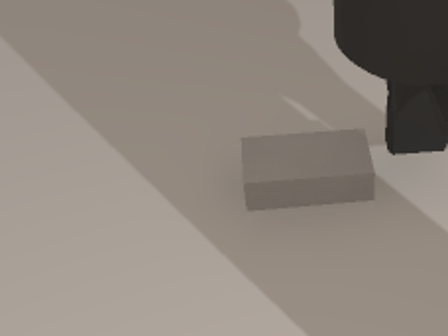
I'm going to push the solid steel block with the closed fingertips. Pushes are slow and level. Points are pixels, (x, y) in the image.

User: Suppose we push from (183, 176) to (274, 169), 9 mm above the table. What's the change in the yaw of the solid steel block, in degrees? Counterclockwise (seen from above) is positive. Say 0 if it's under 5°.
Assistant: 0
